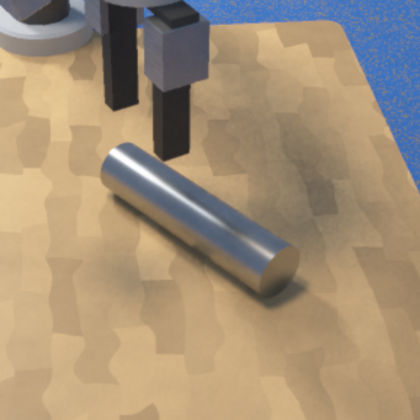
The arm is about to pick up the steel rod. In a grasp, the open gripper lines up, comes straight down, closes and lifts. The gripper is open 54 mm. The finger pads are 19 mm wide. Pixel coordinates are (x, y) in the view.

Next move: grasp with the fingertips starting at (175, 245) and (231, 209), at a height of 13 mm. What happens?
It's held firmly, and lifts cleanly.
